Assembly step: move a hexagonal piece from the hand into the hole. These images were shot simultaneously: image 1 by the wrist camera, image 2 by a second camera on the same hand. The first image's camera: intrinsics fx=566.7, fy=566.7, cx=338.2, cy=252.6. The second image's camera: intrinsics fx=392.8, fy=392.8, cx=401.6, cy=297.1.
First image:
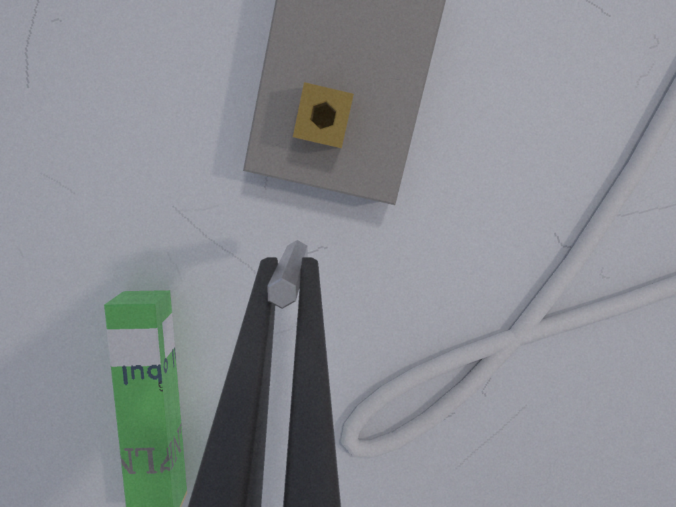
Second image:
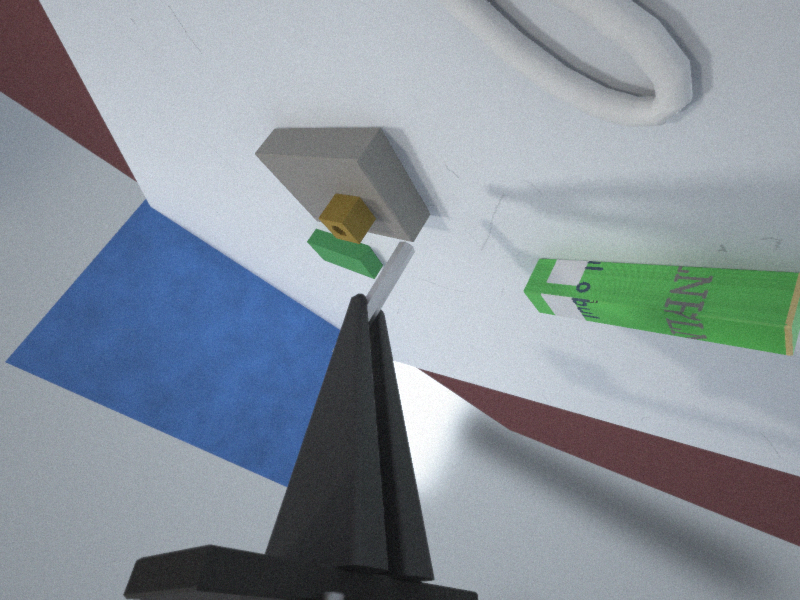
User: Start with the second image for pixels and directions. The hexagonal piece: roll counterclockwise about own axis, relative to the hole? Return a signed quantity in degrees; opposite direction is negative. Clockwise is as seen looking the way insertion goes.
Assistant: 13
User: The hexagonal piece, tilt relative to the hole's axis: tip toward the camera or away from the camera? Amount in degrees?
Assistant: 0°
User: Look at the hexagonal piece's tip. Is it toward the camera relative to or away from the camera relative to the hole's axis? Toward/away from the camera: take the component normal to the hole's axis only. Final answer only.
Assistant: toward
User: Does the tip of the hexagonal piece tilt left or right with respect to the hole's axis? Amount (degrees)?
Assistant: 0°
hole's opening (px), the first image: (323, 115)
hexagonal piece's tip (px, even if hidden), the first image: (297, 251)
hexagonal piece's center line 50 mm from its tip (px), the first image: (282, 292)
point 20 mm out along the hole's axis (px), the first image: (321, 112)
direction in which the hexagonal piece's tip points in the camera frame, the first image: [0.00, -0.20, 0.98]
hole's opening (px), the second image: (339, 231)
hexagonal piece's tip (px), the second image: (407, 245)
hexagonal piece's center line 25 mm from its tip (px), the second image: (376, 297)
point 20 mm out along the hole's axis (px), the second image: (315, 265)
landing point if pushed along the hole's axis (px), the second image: (408, 245)
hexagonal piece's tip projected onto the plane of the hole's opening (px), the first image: (297, 250)
